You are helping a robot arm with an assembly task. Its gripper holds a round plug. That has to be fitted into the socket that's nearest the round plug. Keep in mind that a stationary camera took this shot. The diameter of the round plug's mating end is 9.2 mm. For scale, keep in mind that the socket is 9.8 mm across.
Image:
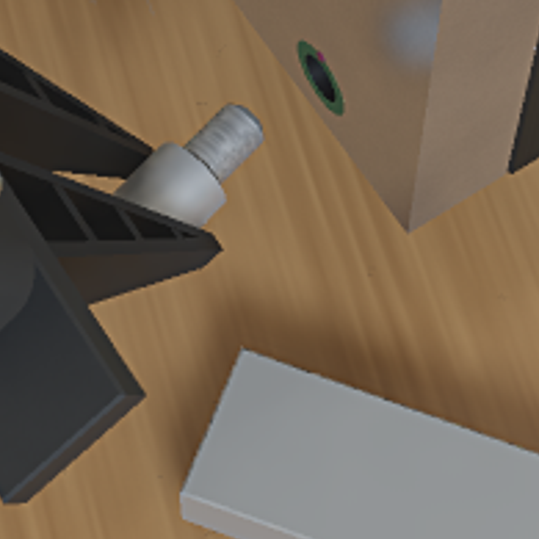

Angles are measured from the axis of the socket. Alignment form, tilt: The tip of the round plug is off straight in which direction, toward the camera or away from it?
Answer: The tip is off straight by 5° away from the camera.
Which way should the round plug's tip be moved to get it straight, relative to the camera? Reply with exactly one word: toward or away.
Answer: toward
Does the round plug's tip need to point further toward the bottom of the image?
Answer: Yes
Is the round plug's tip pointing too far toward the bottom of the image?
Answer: No
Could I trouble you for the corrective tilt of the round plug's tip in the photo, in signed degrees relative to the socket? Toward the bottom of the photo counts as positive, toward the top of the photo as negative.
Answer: +14°
